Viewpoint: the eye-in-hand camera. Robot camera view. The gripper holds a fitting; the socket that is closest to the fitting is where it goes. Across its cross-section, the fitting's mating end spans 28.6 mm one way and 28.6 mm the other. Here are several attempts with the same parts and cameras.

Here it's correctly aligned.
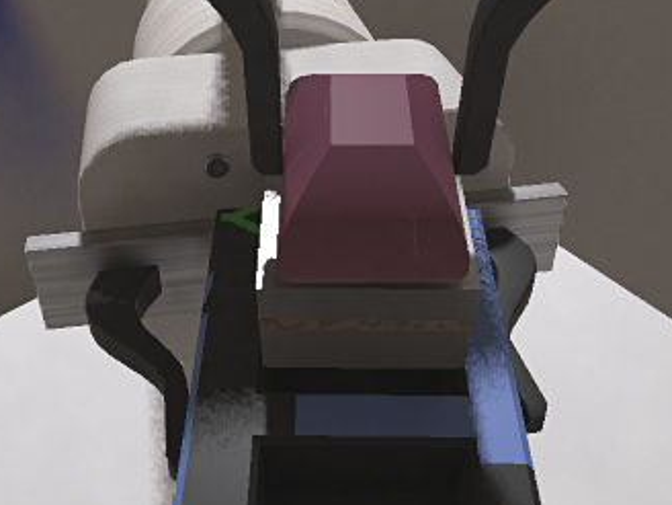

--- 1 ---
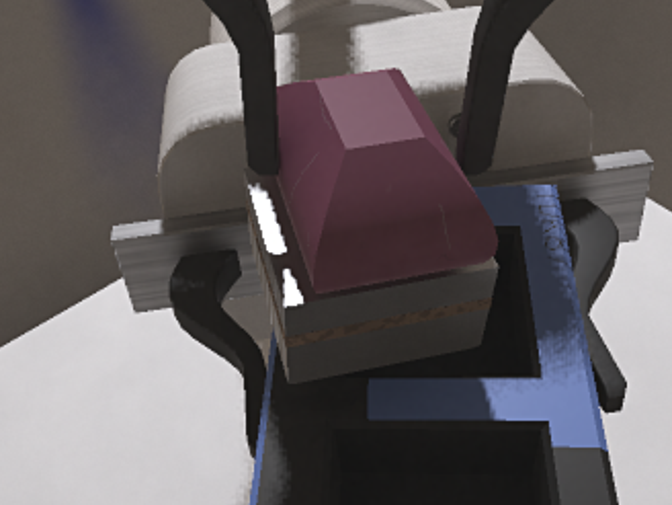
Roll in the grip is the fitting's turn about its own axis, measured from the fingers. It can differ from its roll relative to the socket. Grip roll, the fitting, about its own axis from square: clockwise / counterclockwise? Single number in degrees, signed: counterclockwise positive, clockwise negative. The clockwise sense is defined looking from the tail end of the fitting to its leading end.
+14.5

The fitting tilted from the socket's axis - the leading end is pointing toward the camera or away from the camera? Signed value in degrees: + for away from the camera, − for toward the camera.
-3.0

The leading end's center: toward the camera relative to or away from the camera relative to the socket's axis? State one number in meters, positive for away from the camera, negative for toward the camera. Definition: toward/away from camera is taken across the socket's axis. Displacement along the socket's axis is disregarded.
-0.003

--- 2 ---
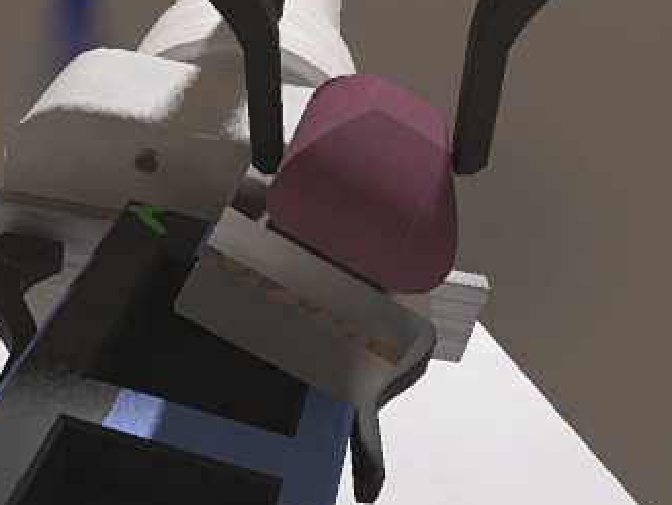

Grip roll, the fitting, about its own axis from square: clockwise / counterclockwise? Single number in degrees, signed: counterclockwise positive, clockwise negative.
-7.0

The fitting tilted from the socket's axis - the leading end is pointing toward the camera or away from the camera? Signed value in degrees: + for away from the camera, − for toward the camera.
-9.9

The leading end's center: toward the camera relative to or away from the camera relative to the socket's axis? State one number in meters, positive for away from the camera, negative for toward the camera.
-0.001
